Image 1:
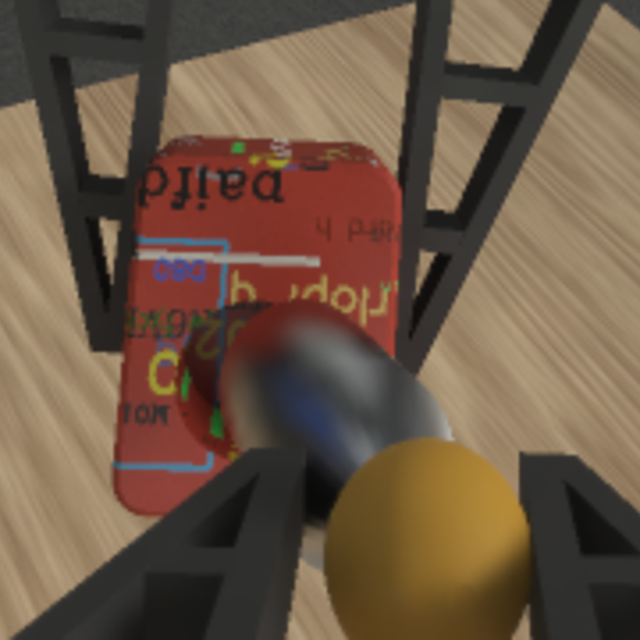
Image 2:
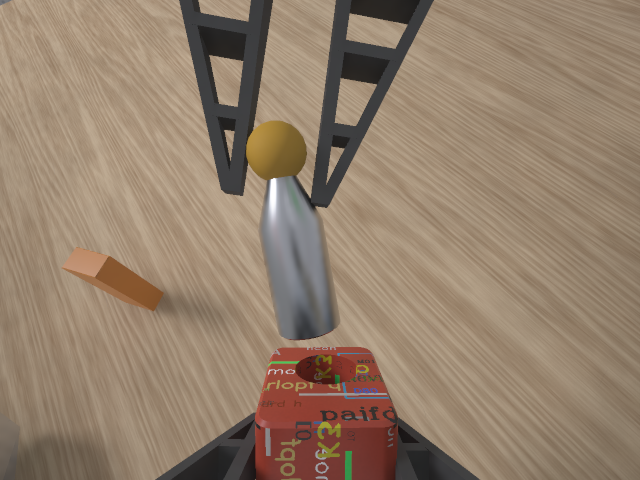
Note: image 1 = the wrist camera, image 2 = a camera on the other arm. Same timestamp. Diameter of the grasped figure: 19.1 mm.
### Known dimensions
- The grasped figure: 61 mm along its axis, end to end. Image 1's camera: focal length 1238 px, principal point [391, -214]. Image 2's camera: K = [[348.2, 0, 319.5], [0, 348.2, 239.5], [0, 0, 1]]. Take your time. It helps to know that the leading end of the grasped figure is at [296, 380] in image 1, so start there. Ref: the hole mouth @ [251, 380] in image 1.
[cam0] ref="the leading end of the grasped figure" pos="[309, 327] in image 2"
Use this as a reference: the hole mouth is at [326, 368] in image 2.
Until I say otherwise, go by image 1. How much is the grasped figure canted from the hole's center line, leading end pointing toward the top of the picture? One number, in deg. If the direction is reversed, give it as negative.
0
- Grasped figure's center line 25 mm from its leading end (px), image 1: [346, 447]
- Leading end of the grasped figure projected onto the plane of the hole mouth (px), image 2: [309, 374]
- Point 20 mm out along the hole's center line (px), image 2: [326, 307]
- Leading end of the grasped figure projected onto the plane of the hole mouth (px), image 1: [293, 347]

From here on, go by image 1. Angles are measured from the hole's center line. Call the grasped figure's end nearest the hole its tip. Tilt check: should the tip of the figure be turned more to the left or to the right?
right

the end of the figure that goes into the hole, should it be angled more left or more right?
right

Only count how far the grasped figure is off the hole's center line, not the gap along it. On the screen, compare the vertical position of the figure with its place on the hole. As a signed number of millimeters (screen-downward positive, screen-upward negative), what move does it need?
+4 mm

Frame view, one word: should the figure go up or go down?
down
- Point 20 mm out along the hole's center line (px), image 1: [249, 429]
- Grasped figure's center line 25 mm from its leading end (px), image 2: [294, 246]

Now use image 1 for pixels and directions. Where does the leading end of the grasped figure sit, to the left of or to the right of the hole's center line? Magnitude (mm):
6 mm right

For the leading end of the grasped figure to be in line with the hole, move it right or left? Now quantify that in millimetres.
6 mm left
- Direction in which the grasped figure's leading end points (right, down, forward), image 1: [-0.28, 0.18, 0.94]

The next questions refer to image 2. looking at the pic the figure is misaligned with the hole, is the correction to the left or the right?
to the right

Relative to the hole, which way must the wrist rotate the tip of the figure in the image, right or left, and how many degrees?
Left, 10 degrees

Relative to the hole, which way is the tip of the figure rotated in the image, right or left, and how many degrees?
Right, 10 degrees
